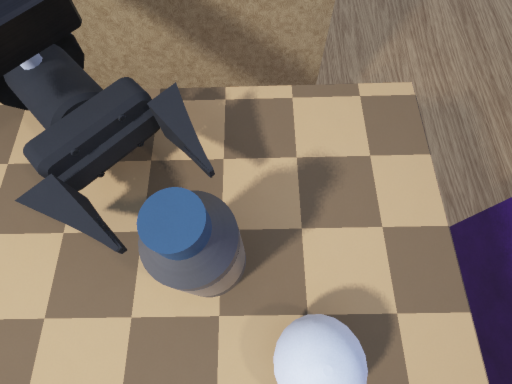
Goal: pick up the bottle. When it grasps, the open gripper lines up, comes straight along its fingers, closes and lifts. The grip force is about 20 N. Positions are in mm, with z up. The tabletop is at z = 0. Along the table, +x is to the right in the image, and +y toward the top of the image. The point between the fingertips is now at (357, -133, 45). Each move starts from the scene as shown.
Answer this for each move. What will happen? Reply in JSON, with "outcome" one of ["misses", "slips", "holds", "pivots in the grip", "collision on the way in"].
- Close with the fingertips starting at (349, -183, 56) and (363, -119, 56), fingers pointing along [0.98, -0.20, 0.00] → {"outcome": "slips"}
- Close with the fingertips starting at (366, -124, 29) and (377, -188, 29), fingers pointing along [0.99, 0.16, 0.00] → {"outcome": "holds"}
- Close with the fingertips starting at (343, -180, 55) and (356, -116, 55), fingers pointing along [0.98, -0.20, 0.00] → {"outcome": "misses"}
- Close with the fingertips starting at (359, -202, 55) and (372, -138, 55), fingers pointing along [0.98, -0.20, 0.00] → {"outcome": "collision on the way in"}
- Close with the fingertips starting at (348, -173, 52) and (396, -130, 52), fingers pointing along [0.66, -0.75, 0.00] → {"outcome": "holds"}
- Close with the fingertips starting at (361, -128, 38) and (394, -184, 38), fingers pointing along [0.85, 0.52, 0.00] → {"outcome": "holds"}
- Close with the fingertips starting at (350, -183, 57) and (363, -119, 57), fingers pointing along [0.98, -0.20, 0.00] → {"outcome": "slips"}
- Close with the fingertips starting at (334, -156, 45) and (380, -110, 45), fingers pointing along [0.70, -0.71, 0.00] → {"outcome": "misses"}
